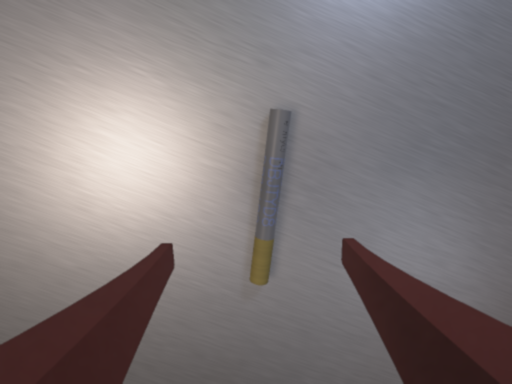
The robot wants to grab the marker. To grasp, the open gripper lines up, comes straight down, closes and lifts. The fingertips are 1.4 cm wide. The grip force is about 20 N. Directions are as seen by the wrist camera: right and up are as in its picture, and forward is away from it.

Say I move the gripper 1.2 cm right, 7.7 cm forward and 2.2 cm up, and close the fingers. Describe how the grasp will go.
It slips out of the fingers as they lift.
